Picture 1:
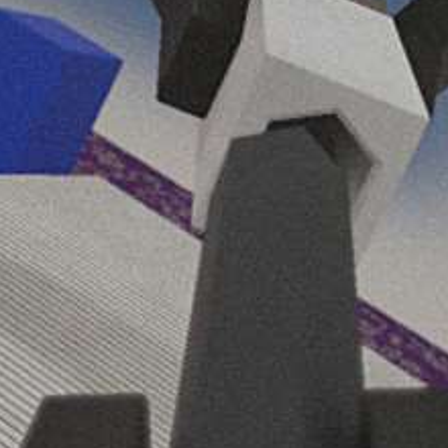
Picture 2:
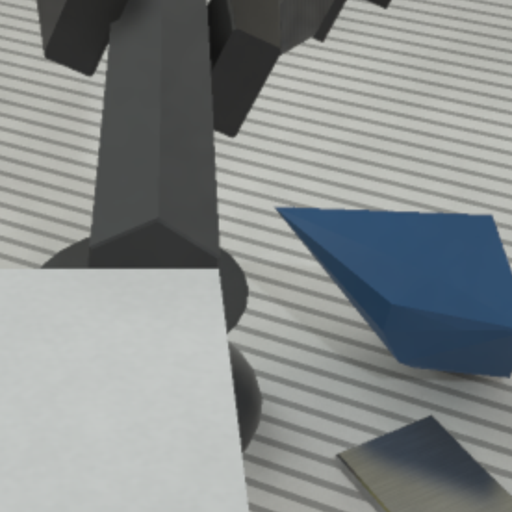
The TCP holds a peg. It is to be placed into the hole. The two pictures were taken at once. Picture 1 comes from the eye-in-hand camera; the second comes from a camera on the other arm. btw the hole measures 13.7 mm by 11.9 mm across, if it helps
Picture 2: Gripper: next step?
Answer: Swing the peg's rear end 2 deg to the left, pivoting on its tip. Roll it 4 deg clockwise, as seen from its rear end. Shift the peg 4.3 mm to the left and 1.1 mm away from the viewer. Then slide it straight in.
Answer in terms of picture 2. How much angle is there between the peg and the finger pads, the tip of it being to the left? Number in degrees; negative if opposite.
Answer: 2
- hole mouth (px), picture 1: x=308, y=173
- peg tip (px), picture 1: x=278, y=188
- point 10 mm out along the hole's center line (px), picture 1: x=313, y=208
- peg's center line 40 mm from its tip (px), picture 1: x=269, y=380
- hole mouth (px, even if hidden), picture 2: x=103, y=373
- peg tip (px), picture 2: x=151, y=285
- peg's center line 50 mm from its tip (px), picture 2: x=156, y=67
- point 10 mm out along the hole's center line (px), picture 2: x=103, y=309
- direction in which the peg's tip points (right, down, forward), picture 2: [-0.04, 0.63, -0.78]
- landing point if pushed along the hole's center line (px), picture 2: x=155, y=361
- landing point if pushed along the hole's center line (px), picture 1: x=275, y=147
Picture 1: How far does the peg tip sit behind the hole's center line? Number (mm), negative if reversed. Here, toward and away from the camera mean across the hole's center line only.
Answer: -3.2
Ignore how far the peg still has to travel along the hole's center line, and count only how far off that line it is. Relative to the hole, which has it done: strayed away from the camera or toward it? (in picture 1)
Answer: toward
